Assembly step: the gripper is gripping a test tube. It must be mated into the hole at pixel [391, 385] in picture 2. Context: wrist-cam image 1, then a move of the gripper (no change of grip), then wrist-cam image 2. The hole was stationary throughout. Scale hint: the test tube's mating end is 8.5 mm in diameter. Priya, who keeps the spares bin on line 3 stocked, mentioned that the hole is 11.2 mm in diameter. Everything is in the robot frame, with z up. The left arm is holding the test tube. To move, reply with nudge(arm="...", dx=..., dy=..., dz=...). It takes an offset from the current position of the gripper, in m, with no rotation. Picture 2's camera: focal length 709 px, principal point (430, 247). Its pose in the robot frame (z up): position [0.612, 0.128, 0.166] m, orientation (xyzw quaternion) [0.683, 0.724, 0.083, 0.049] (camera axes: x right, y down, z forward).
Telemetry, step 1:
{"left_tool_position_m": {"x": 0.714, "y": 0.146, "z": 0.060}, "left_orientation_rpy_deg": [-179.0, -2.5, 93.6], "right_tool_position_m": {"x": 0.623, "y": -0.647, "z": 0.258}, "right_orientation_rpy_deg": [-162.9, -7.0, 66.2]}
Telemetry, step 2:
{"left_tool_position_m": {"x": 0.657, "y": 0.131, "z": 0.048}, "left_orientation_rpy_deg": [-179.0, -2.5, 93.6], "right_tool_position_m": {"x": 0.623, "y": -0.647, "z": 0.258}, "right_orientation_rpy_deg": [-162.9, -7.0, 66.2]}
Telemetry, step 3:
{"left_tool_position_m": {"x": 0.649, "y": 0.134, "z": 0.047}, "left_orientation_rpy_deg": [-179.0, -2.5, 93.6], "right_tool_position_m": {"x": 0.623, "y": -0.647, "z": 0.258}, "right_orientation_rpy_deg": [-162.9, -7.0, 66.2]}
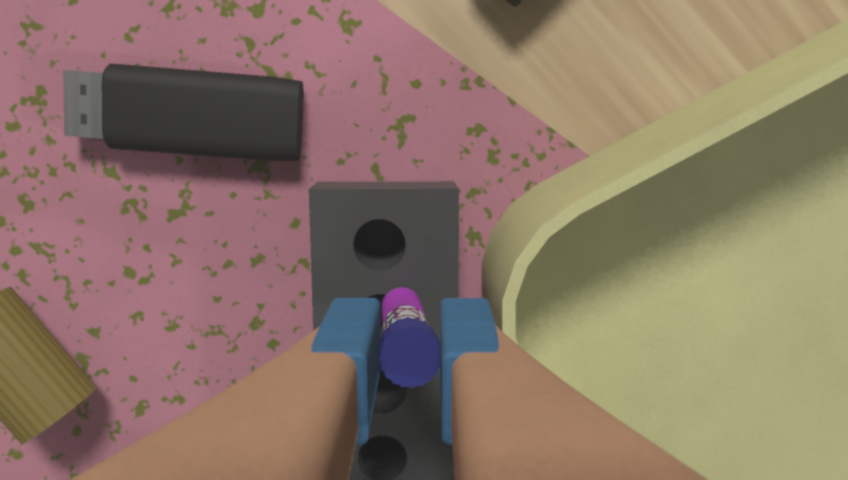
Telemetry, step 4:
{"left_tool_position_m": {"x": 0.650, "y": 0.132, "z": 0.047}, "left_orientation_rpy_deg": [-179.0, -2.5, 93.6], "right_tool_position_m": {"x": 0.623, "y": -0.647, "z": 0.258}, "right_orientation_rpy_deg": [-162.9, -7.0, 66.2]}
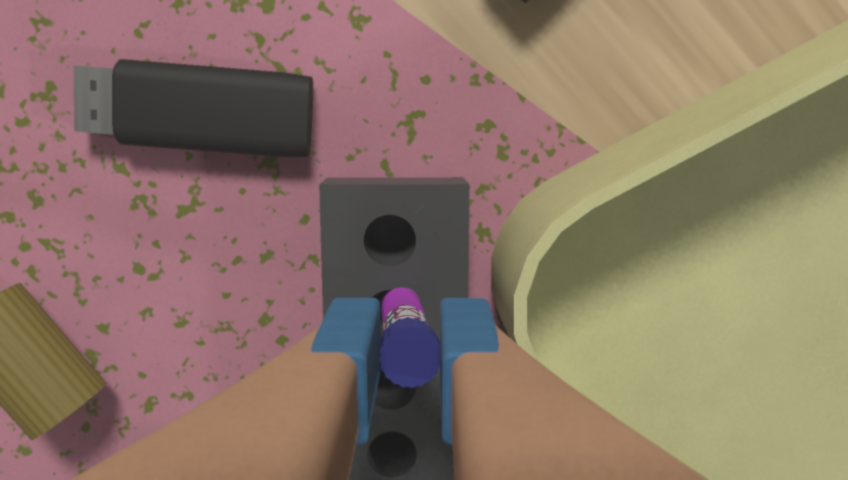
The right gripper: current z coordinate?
0.258
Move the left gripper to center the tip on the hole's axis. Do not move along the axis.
nudge(arm="left", dx=0.019, dy=-0.001, dz=0.000)
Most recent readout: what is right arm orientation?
[-162.9, -7.0, 66.2]
